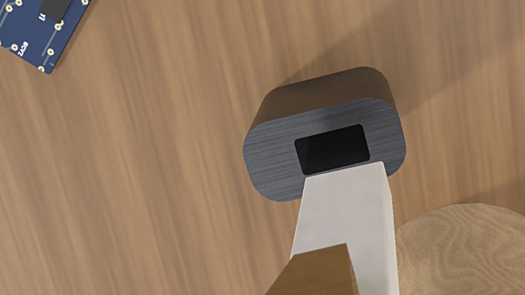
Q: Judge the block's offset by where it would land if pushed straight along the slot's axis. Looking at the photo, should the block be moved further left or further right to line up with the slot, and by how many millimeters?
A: Further left, 4.1 mm
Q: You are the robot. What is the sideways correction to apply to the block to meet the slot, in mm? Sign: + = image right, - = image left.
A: -4.1 mm
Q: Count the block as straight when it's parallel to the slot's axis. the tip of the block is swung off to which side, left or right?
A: right
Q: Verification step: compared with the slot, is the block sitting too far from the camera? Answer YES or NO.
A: NO
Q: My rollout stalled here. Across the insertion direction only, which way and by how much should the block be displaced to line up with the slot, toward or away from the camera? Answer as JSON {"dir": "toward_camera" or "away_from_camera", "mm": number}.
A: {"dir": "away_from_camera", "mm": 1.0}
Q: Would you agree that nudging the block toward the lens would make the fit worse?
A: Yes
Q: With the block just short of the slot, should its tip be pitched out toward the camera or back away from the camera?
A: Back away from the camera
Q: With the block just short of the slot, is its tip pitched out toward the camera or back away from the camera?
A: Out toward the camera
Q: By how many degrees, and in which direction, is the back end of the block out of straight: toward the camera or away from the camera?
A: 5°, away from the camera
